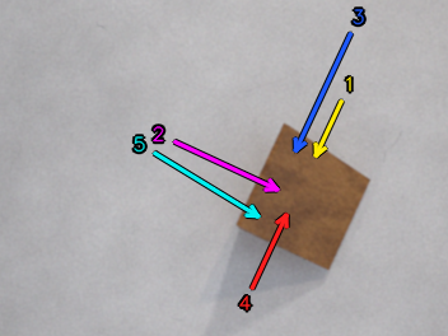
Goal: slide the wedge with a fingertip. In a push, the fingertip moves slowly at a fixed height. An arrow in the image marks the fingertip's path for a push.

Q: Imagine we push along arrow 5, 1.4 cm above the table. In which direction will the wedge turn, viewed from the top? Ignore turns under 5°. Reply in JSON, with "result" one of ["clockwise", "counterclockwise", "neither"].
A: {"result": "counterclockwise"}
